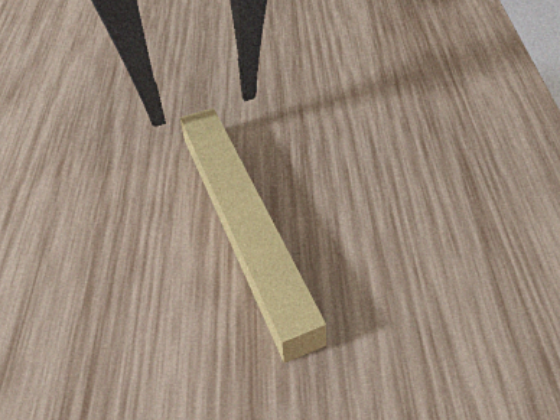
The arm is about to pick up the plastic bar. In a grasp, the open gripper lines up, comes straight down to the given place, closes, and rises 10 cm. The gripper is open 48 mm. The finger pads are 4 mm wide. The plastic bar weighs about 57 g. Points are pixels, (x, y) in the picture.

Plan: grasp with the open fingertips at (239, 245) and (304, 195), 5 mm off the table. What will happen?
A finger hits the plastic bar on the way in.
